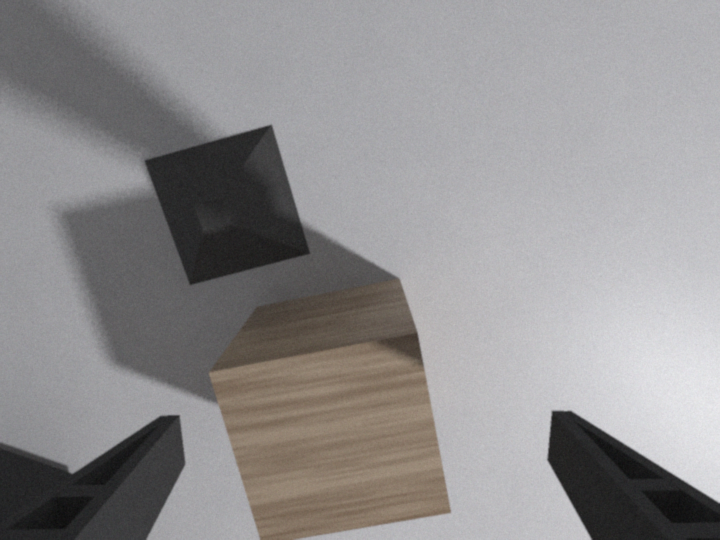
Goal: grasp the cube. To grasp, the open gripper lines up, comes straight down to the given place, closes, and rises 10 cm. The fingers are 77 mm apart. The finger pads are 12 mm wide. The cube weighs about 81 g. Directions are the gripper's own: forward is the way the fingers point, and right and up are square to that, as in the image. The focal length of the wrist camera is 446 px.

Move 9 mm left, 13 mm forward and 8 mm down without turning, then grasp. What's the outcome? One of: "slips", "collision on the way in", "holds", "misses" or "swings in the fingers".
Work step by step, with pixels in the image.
Open fingertips: (172, 437) and (488, 434)
Their height above the table: 54 mm
Way in: clear.
Between the pads: nothing. They close 3 mm short of it.
Answer: misses

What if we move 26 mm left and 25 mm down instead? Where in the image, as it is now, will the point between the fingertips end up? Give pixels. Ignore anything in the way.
(249, 539)

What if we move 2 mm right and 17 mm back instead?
(378, 495)

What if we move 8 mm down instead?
(365, 470)

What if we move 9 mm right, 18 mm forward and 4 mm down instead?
(399, 409)
